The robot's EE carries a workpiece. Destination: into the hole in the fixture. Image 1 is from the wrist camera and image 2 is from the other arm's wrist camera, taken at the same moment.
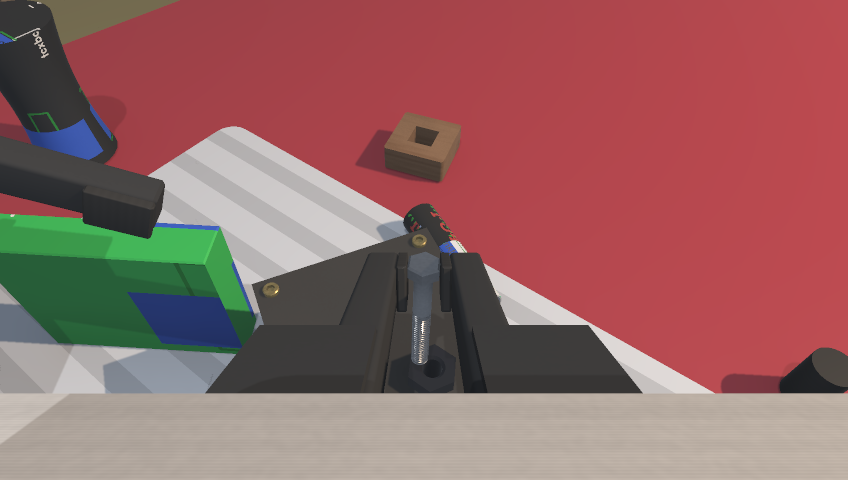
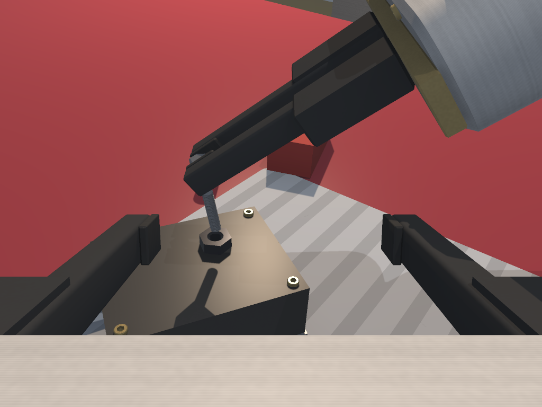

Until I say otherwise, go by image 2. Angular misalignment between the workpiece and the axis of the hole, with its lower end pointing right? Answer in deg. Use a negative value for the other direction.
9

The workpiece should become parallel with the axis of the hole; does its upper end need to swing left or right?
Right

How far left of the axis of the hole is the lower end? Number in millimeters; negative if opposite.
-0.5

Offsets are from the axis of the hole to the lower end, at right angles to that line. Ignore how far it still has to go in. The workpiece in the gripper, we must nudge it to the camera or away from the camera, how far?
Away from the camera, 4.0 mm.

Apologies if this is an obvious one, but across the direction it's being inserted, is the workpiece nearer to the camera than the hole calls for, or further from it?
nearer

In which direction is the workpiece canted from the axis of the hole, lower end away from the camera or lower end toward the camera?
Toward

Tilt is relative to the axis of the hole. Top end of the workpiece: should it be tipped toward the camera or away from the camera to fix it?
toward

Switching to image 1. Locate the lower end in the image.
[419, 358]

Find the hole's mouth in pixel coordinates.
[432, 367]

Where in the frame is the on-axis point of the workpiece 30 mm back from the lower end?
[423, 283]

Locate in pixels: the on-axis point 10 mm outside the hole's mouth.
[433, 350]

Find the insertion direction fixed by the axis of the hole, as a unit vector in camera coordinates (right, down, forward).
[-0.02, 0.64, 0.76]

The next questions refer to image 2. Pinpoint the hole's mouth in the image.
[215, 236]

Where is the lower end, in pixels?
[216, 229]

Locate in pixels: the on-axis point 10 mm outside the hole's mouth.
[214, 219]

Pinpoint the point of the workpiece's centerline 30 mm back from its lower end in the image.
[202, 172]

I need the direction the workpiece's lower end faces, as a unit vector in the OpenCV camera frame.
[0.13, 0.82, 0.55]

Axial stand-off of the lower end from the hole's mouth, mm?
7.3 mm

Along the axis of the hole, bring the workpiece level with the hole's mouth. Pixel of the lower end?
[216, 241]

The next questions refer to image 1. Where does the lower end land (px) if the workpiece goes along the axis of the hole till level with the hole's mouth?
[419, 370]

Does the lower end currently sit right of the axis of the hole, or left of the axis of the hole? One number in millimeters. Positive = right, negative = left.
-3.9

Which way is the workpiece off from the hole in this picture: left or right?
left
